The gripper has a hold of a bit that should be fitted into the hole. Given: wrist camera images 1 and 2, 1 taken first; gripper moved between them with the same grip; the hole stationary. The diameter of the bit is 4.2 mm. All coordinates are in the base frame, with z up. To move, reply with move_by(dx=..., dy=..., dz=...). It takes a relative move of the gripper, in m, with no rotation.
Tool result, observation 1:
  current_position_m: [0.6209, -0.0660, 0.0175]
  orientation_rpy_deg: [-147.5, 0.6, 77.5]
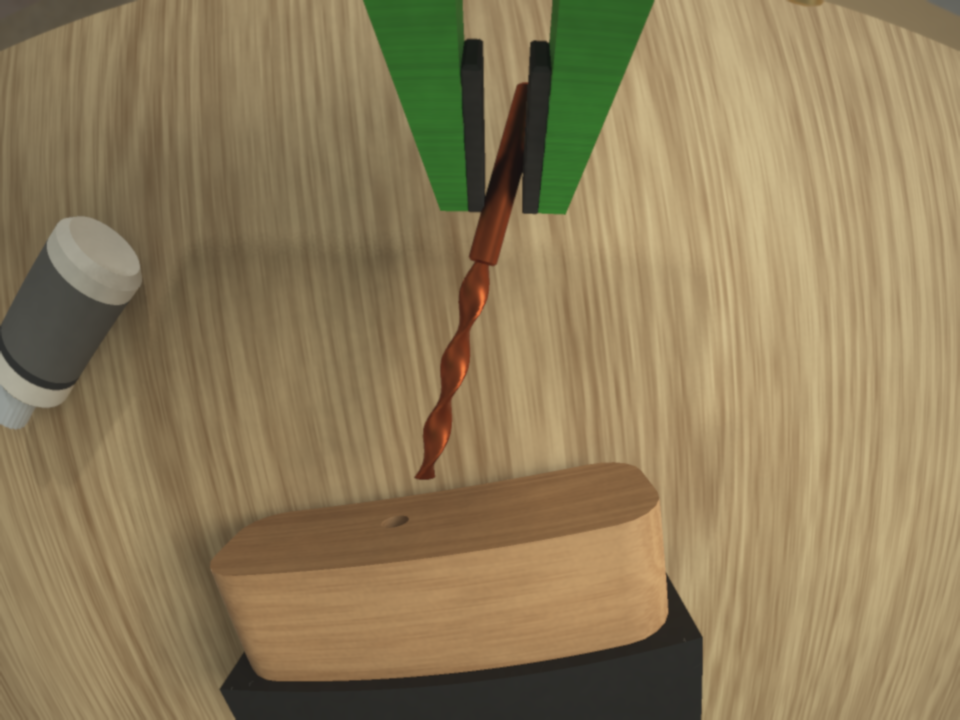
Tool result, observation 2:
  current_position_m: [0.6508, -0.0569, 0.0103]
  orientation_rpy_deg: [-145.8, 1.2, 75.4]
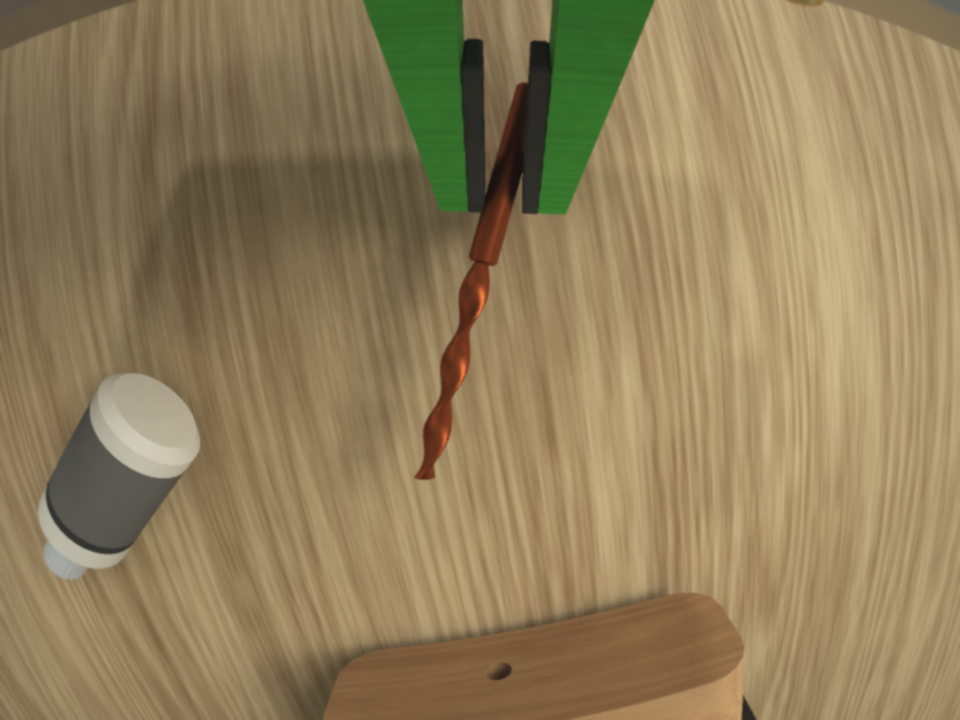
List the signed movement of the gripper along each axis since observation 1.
[0.0299, 0.0091, -0.0072]
